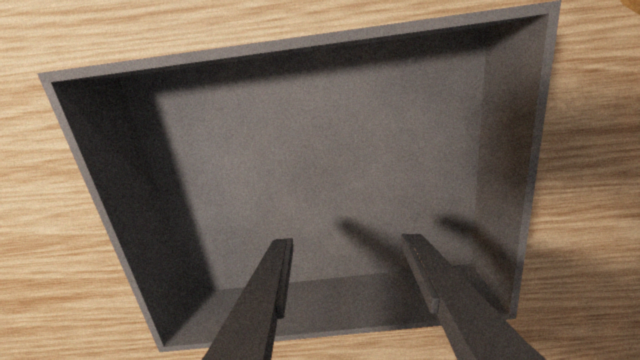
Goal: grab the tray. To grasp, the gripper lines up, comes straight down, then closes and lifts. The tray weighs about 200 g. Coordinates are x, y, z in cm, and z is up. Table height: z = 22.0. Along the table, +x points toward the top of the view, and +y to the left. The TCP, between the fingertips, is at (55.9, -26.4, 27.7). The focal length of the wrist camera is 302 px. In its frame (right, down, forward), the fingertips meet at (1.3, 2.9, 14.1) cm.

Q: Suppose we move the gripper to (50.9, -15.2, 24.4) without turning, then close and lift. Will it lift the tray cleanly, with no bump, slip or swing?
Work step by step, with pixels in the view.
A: Open fingertips: (122, 282) and (201, 279)
Their height above the table: 2.4 cm
Way in: clear.
The fingers overlap it by 2.2 cm from their tips.
Width at the pads: 0.4 cm
Once gripped, the pads press on it head-on.
Weight: about 200 g
Center of mass: (316, 189), 11.1 cm horizontally from the middle of where it's gripped
The pads can hold that.
Answer: Yes.
